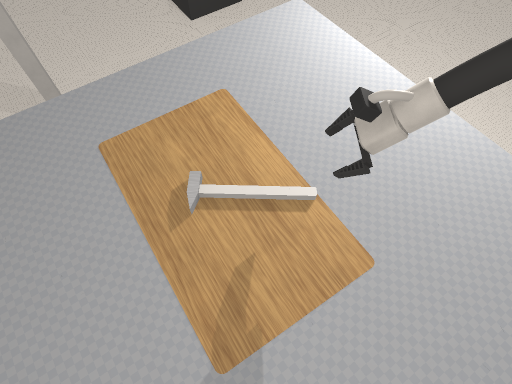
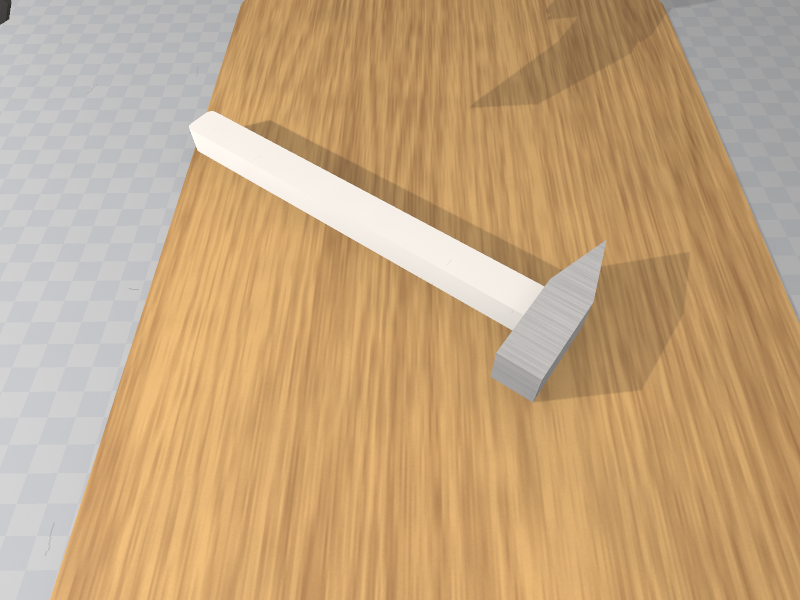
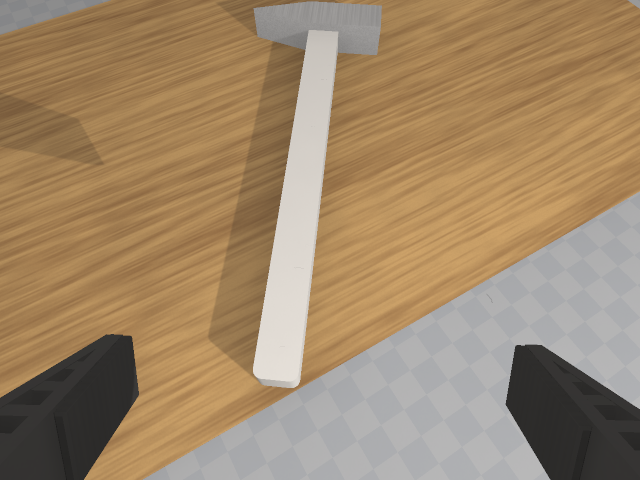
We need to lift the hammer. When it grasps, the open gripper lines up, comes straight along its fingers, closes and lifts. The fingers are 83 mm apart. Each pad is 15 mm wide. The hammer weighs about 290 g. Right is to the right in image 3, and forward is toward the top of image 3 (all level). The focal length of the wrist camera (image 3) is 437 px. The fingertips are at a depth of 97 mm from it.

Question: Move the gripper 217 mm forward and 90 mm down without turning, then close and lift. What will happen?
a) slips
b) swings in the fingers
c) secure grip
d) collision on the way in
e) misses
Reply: c

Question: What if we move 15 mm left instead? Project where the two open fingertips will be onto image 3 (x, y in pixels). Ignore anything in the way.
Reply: (71, 365) and (443, 374)

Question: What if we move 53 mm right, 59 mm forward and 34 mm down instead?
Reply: (352, 215) and (587, 220)

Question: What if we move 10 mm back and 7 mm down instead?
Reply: (138, 414) and (506, 424)

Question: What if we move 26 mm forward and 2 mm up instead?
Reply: (153, 255) and (491, 262)

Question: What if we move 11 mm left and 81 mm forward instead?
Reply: (153, 99) and (421, 104)
